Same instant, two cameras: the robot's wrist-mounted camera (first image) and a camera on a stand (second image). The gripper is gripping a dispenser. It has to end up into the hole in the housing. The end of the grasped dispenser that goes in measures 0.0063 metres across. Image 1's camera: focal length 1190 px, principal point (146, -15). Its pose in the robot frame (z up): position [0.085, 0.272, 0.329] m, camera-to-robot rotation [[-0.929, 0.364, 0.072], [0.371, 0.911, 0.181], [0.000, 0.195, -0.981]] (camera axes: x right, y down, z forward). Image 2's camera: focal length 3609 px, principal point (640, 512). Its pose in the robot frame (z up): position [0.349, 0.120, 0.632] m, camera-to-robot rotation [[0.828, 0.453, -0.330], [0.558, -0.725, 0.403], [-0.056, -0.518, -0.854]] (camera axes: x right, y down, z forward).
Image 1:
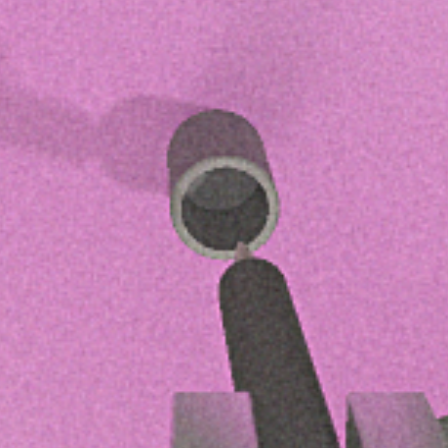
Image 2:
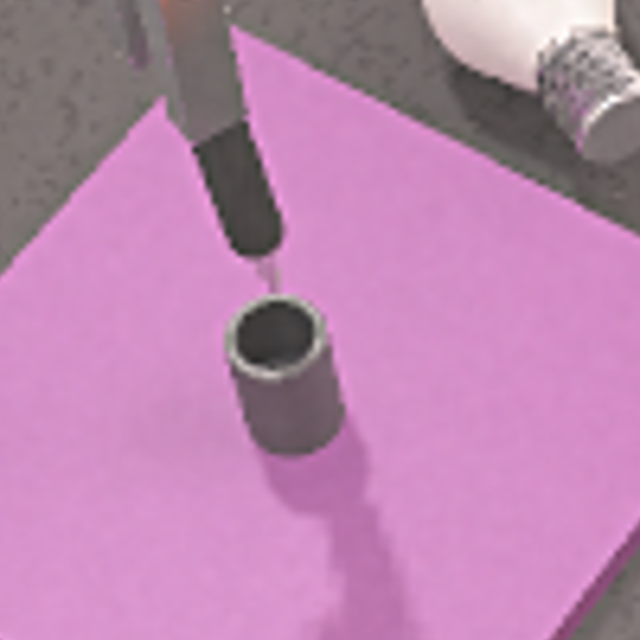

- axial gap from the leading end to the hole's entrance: 6.7 mm
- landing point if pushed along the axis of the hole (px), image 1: (237, 227)
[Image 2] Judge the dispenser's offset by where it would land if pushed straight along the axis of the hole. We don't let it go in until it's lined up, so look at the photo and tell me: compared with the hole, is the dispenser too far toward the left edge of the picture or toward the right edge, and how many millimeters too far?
Toward the right edge, 2.0 mm
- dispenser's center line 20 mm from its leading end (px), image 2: (251, 222)
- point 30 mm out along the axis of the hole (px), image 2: (246, 224)
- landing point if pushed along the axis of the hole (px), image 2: (283, 318)
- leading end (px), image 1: (241, 245)
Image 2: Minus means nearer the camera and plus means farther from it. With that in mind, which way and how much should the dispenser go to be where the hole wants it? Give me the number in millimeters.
-2.8 mm
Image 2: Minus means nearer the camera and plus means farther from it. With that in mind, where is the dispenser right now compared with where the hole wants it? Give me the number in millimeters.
+2.8 mm
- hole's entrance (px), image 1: (225, 209)
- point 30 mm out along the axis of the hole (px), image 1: (240, 300)
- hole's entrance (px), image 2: (274, 335)
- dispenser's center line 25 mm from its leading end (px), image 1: (258, 317)
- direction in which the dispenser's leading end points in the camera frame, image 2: [0.11, 0.49, 0.86]
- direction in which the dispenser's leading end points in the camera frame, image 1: [-0.01, -0.13, 0.99]
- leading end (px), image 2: (277, 294)
